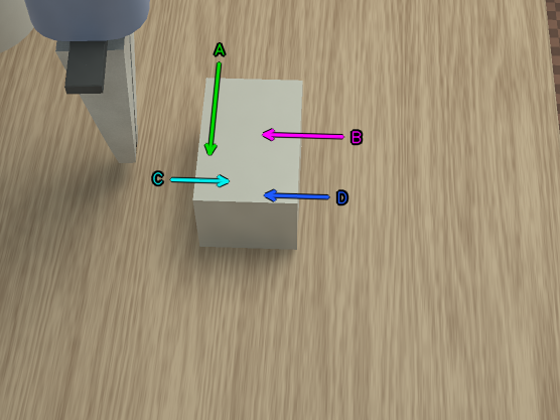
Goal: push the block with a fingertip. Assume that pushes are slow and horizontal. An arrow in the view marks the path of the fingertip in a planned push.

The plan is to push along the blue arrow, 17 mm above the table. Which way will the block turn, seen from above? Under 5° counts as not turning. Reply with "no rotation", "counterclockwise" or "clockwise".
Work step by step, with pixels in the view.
The push goes from (327, 197) to (266, 195).
In the view, it goes mostly left.
The center of mass is at (251, 163). Projected to the push's height, it's at (251, 169).
The push's line passes below the center of mass.
Pushing left, below the center of mass, turns it clockwise.
Answer: clockwise
